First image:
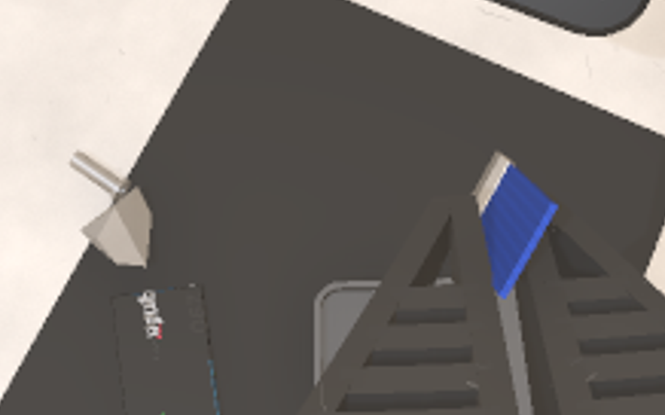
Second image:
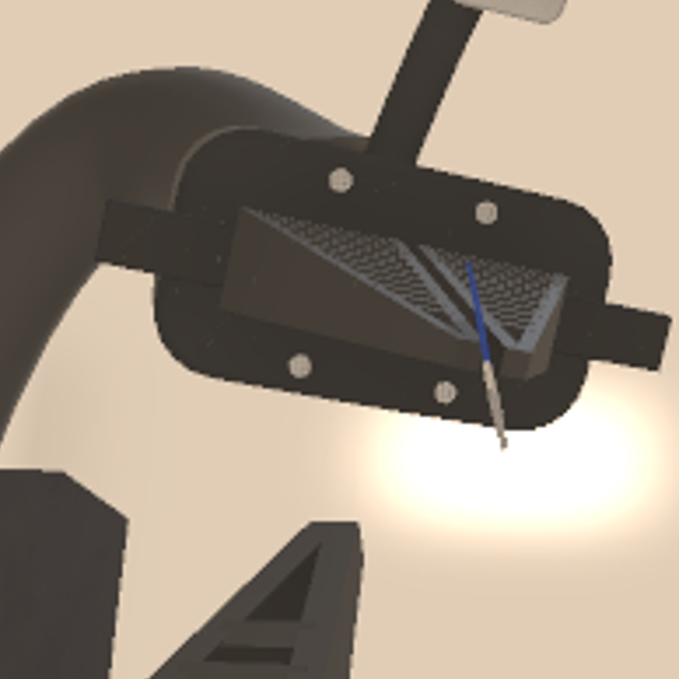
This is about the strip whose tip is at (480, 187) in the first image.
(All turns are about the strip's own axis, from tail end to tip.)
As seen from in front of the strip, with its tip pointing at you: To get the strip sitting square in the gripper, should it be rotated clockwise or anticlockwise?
clockwise
